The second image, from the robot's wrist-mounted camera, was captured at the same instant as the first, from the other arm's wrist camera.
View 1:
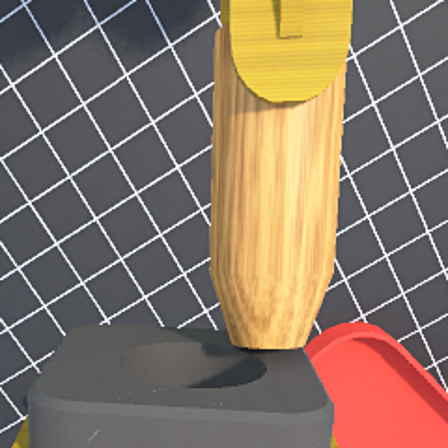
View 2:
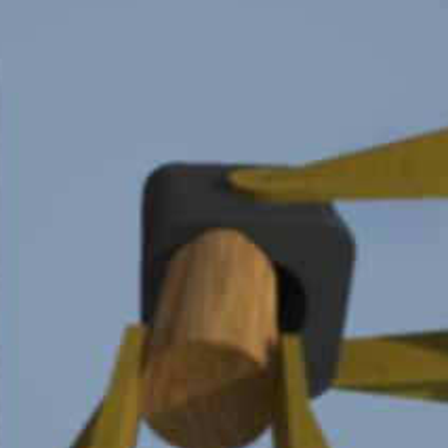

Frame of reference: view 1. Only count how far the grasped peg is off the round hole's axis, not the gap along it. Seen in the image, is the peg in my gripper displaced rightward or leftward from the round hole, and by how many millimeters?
Rightward, 12.0 mm
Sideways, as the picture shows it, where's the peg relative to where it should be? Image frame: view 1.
Too far right
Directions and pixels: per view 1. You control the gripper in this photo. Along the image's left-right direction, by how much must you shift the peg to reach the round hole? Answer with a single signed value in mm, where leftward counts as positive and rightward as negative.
+12.0 mm
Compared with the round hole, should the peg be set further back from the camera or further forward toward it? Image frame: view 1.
Further forward
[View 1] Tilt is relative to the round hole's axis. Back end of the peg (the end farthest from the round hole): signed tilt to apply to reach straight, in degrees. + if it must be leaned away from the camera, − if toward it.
-8°
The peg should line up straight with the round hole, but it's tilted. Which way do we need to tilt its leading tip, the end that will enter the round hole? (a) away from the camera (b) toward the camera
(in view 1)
a
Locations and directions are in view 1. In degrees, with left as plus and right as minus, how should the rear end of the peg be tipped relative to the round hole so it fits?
-3°
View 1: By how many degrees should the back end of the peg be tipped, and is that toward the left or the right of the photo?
3°, toward the right.
